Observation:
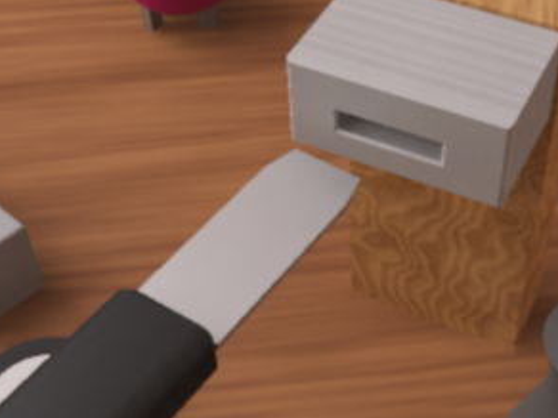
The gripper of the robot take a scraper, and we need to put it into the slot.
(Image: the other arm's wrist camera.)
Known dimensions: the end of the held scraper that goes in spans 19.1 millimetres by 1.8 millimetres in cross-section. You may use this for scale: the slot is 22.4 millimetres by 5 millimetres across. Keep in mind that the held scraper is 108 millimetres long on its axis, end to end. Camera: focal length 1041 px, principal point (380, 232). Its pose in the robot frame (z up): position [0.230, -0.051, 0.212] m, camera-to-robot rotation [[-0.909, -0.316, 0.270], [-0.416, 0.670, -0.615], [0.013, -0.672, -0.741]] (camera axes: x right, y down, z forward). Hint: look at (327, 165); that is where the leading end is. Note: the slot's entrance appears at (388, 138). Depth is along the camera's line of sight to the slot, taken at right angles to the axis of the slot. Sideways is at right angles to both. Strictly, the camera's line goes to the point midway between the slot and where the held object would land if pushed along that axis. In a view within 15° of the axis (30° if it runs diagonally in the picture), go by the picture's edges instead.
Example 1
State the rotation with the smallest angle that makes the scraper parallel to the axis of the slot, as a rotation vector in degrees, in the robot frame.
[0, 0, 8]
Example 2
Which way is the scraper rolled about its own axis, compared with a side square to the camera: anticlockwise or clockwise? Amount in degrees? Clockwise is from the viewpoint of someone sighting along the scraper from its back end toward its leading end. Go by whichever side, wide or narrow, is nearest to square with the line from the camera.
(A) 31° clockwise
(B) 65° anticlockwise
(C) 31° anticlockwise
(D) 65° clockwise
C
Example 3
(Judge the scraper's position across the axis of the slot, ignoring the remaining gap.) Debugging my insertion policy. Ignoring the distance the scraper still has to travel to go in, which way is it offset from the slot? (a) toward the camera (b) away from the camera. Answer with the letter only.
b
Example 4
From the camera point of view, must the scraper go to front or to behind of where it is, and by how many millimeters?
To front, 10.7 mm
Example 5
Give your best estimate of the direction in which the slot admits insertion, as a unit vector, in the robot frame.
[0.00, -1.00, 0.00]
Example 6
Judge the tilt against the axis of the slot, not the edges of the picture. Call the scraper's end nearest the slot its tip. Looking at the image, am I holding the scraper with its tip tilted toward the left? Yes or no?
No
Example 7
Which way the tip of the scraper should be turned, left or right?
It should be turned to the left.
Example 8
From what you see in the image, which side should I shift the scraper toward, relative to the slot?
The right
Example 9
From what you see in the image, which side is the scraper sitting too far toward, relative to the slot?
The left
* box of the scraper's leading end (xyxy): [295, 148, 360, 181]
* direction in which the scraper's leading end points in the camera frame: [0.53, -0.62, 0.58]
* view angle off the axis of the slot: 47°
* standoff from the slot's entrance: 5.6 mm
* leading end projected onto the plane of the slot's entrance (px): (340, 147)
